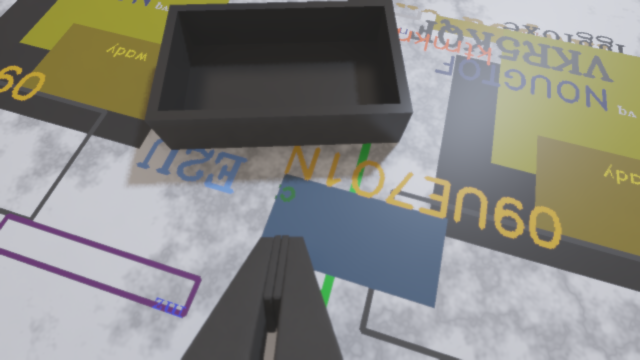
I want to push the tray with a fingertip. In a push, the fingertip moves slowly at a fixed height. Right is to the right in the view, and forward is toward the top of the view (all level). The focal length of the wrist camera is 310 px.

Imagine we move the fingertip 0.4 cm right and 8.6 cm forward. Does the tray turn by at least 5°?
Yes.

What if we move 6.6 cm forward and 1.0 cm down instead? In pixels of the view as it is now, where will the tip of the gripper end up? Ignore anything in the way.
(292, 103)
